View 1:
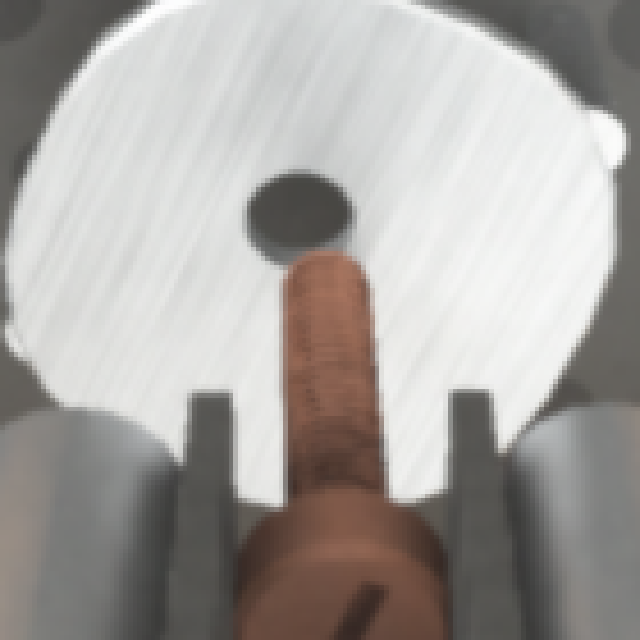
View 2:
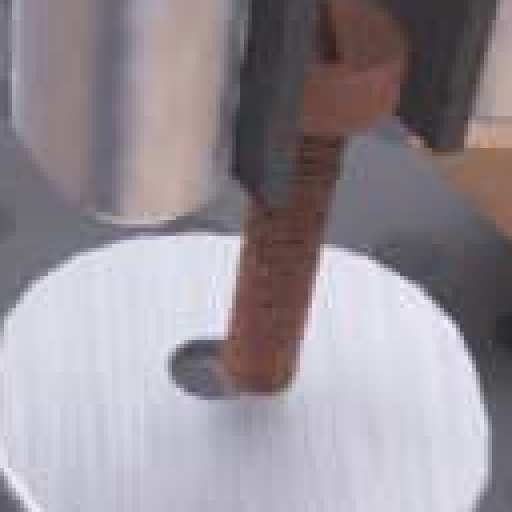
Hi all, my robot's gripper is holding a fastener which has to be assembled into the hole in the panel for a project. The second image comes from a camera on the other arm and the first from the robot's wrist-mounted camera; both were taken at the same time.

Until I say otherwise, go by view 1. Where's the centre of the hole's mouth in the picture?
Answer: [299, 221]

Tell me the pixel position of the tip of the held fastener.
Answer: [325, 287]

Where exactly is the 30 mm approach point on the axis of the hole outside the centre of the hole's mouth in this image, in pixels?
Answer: [291, 557]

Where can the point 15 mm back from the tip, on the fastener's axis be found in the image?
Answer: [334, 443]

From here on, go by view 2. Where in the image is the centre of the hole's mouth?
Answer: [213, 368]

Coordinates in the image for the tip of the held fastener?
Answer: [257, 373]

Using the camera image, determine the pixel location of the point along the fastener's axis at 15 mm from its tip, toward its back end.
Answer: [287, 215]

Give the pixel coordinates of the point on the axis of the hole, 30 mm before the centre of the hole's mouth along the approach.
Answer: [257, 34]

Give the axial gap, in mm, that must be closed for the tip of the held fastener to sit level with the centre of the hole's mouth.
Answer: 2 mm

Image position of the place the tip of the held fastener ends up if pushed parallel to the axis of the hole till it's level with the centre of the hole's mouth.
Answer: [254, 391]

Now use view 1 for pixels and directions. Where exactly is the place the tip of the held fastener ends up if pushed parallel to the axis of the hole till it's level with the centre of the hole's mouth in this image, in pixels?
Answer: [325, 269]

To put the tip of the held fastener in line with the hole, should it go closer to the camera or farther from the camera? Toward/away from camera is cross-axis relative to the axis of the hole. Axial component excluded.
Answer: Closer

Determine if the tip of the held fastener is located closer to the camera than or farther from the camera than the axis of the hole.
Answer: Farther

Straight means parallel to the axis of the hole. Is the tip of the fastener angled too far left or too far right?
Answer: Too far left

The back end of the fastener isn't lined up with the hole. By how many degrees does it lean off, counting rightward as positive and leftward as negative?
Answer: +2°
